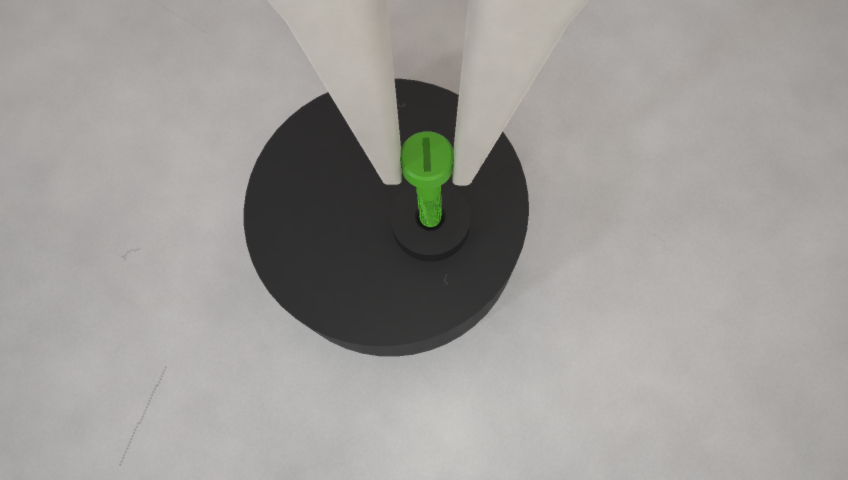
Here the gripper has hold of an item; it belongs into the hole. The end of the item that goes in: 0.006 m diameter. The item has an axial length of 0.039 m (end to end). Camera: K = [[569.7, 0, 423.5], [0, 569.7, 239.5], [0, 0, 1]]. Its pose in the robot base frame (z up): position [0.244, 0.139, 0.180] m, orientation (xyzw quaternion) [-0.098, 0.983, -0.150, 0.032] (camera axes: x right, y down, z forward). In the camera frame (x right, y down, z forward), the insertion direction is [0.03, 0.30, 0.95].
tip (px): (430, 217)
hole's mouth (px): (430, 216)
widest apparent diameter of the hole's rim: 27 px
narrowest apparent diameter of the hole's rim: 26 px
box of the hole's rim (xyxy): [416, 203, 444, 229]
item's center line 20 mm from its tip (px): (428, 188)
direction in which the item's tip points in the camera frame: [0.03, 0.30, 0.95]
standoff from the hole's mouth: 1.2 mm
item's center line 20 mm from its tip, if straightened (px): (428, 188)
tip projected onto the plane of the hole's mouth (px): (430, 218)
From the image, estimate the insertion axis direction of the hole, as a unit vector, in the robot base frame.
[0.00, 0.00, -1.00]
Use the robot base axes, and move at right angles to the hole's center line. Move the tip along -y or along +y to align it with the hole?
-y
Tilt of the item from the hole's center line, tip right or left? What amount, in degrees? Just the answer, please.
0 degrees
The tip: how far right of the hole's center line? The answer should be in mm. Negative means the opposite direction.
0.0
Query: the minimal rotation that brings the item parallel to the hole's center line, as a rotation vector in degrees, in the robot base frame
[0, 0, 0]
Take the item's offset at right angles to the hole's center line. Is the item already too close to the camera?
Yes
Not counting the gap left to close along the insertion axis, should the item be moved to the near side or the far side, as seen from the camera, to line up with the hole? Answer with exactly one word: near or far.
far
